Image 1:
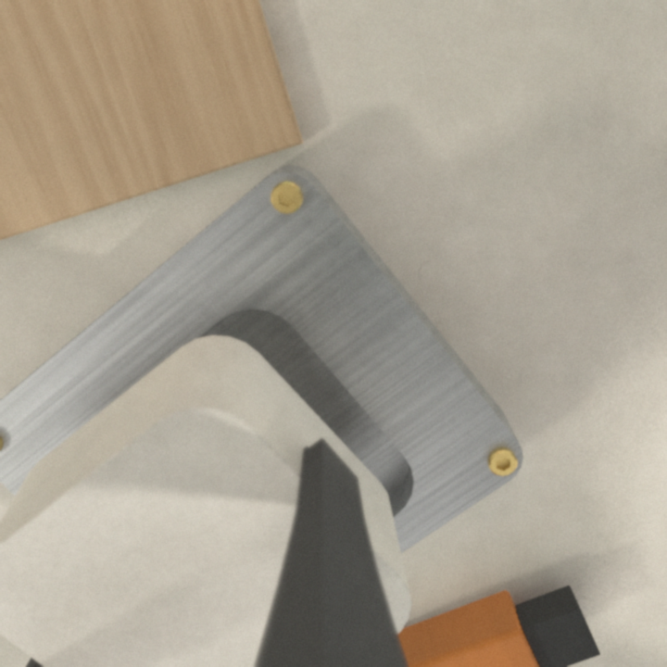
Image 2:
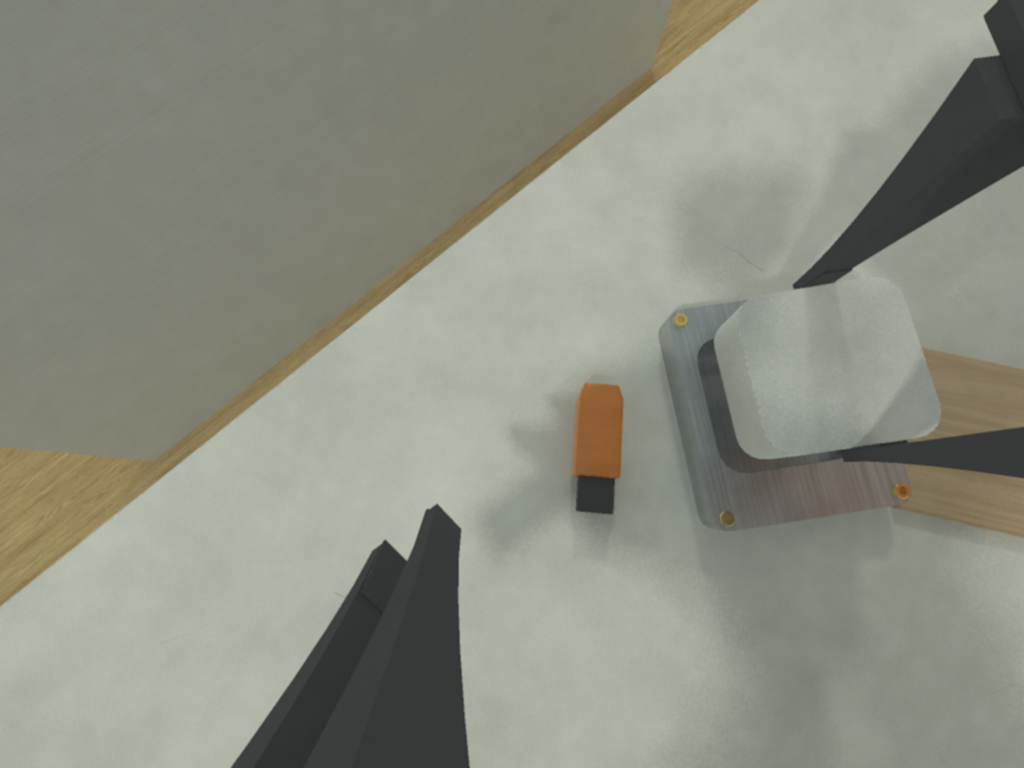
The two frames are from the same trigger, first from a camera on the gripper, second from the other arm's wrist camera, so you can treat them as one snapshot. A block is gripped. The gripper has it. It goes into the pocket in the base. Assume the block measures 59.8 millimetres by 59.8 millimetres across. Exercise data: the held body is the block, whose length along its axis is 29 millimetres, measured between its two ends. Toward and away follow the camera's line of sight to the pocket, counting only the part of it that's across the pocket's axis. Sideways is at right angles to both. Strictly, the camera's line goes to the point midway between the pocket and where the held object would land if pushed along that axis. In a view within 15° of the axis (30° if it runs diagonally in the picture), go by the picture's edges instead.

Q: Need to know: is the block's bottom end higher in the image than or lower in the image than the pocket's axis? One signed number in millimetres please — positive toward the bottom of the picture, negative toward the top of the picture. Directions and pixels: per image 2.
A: -3.2
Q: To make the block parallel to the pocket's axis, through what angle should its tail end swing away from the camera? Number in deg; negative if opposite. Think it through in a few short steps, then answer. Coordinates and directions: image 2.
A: If it were straight, the block would be seen about 32° from end-on
It's seen about 26° from end-on
Its tail end leans 32 - 26 = 6° nearer to the camera, so its leading end points further from the camera
Answer: +6
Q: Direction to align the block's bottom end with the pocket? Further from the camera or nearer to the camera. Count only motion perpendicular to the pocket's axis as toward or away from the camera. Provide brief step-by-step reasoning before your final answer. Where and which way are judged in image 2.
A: Image 2: leading end at (798, 380), pocket at (775, 397)
Image 1: leading end at (211, 501), pocket at (245, 470)
Let g be the gap along the axis, d the offset away from image 2's camera, and s the offset downward in image 2
s ≈ -3.2 mm
In image 2 it looks 10.6 mm out along the axis: 0.5 g + 0.87 d + 0.01 s = 10.6
In image 1 it looks 7.9 mm out along the axis: 0.49 g - 0.35 d - 0.8 s = 7.9
Solving: g = 13.9 mm, d = 4.2 mm
Answer: nearer
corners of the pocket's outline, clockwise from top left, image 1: (56, 450), (260, 288), (433, 490), (233, 626)
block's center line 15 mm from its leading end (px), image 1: (204, 548)
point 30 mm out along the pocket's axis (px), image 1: (225, 547)
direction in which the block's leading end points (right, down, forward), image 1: [-0.06, -0.38, 0.92]
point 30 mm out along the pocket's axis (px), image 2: (815, 382)
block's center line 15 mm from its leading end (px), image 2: (815, 372)
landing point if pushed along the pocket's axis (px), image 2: (780, 387)
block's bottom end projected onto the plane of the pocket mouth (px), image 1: (222, 469)
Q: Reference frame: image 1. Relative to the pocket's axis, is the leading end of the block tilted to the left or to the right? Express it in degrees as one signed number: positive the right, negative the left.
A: -6
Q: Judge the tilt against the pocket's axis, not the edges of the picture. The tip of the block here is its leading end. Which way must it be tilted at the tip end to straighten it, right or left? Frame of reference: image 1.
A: right
